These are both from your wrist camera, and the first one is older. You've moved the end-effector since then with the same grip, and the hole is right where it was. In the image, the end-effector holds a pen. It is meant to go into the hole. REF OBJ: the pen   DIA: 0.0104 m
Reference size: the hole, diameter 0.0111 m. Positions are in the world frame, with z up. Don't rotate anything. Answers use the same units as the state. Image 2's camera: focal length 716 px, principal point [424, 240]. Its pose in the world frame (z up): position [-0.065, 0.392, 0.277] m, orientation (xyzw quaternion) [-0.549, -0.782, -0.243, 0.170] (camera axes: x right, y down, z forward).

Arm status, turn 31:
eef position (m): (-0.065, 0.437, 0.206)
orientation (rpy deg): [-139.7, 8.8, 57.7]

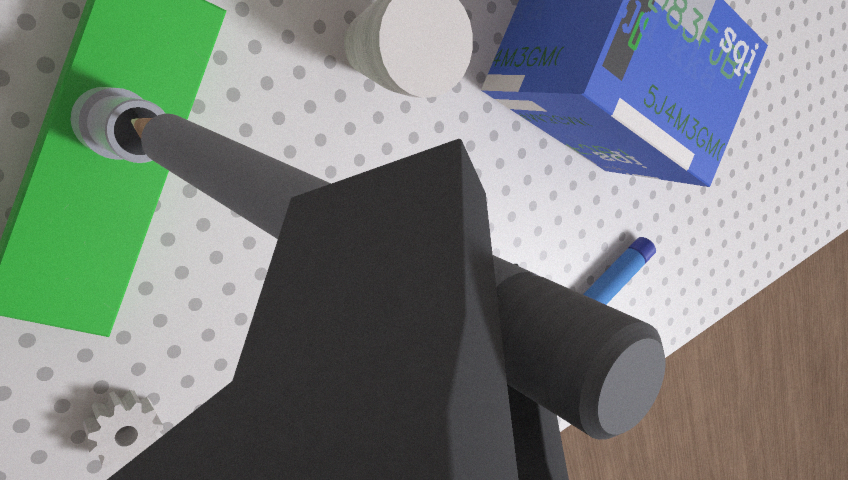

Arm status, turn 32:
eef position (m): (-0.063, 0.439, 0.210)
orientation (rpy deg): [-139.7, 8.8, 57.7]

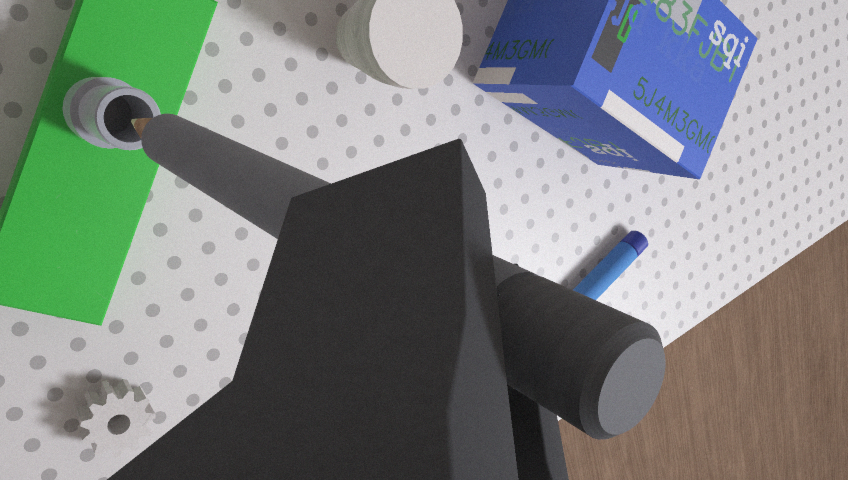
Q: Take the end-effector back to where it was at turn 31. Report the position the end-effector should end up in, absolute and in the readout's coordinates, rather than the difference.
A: (-0.065, 0.437, 0.206)
